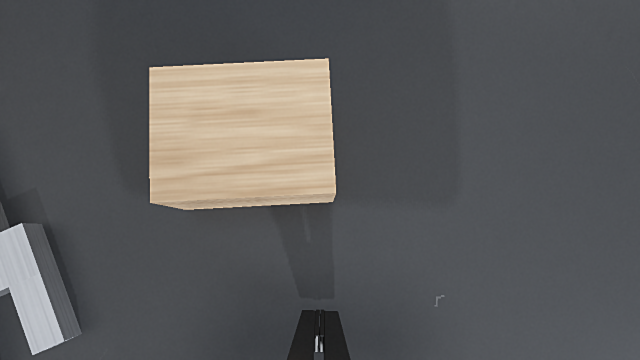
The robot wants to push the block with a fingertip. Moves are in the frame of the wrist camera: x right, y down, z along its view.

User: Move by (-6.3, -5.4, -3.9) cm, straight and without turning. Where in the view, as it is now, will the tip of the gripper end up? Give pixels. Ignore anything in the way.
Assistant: (121, 185)

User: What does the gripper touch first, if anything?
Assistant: Nothing
